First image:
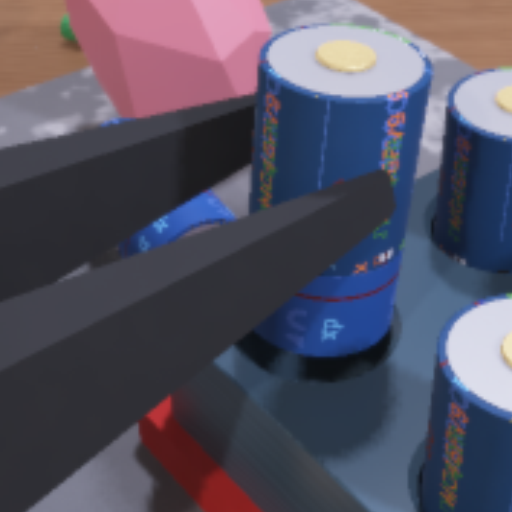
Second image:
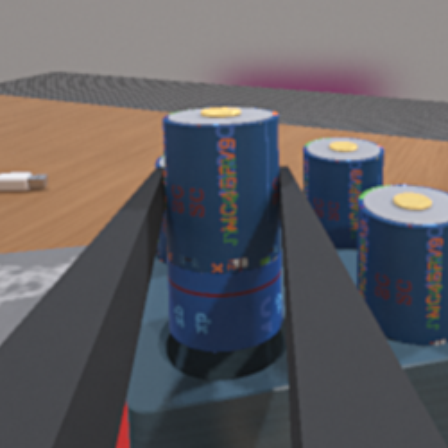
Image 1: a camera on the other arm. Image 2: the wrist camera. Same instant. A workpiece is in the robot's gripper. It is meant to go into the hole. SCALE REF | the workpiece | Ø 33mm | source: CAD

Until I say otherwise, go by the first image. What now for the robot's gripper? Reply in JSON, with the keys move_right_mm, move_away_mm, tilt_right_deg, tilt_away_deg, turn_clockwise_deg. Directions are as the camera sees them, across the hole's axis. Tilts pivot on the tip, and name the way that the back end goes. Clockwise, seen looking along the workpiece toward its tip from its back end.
{"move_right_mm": -0.4, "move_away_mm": 0.3, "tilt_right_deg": -4, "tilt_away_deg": -3, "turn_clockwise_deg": 0}
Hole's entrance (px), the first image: [314, 322]
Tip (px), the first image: [316, 309]
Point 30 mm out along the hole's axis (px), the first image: [316, 215]
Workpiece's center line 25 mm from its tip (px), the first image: [327, 215]
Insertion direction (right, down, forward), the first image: [0.04, 0.77, 0.63]
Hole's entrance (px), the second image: [224, 334]
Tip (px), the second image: [226, 320]
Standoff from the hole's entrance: 4 mm
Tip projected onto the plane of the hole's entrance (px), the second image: [226, 334]
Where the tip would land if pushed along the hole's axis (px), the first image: [316, 323]
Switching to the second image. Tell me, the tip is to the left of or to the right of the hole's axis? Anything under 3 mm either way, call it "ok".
ok
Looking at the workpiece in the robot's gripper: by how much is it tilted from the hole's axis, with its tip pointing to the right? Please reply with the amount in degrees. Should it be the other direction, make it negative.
0
